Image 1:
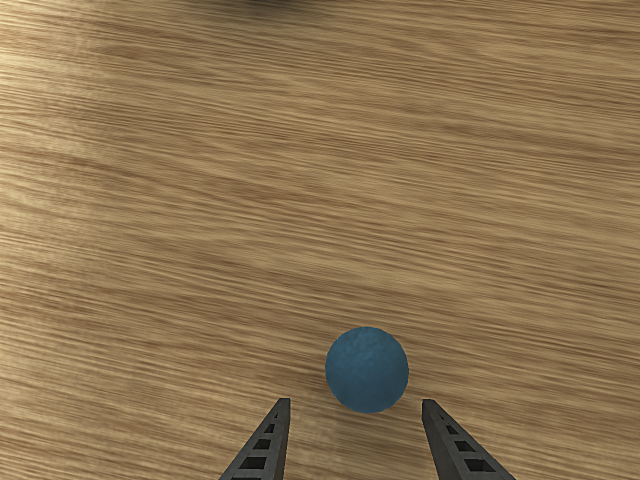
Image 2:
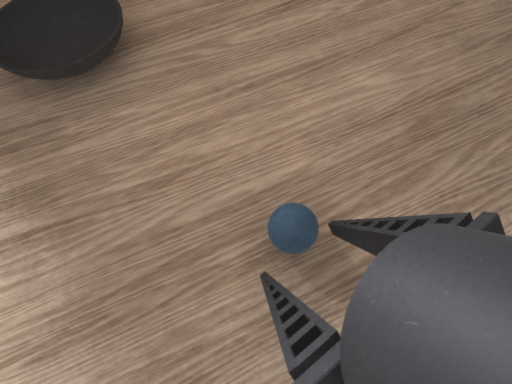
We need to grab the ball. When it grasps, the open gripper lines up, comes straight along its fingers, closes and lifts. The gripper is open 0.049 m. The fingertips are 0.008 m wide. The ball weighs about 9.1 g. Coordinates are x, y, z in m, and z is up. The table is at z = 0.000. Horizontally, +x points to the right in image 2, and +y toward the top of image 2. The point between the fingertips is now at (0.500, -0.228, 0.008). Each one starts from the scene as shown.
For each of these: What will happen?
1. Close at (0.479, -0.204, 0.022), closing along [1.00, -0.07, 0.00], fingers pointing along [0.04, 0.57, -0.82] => A finger hits the ball on the way in.
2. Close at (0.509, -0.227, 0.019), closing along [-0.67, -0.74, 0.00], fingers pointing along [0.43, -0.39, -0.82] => It slips out as the fingers close.
